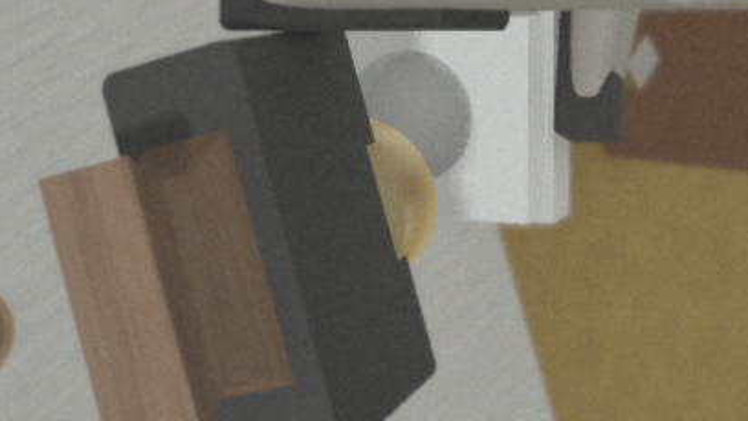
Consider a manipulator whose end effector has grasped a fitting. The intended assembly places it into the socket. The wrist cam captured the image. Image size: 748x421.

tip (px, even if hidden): (359, 198)
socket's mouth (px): (407, 116)
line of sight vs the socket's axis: 20°
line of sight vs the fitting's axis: 24°
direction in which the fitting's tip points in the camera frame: [0.41, -0.07, 0.91]
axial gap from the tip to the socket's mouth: 48.2 mm
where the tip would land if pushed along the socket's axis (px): (469, 159)
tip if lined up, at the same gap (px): (285, 143)
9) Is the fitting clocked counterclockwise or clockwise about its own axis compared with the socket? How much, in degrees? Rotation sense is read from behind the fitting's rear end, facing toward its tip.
counterclockwise, 15°
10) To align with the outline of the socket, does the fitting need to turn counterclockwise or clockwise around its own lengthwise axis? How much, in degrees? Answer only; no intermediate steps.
clockwise, 15°
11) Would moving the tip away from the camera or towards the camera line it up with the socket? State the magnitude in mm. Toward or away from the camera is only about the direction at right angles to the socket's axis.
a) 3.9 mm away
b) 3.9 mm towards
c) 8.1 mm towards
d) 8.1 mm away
d
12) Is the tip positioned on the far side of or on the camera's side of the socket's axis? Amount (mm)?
camera's side, 8.1 mm
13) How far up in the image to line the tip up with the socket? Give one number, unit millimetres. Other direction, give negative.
9.4
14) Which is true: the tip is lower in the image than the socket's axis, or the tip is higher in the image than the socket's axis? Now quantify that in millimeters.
lower, 9.4 mm
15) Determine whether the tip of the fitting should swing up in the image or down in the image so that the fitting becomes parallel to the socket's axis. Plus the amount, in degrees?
down, 2°
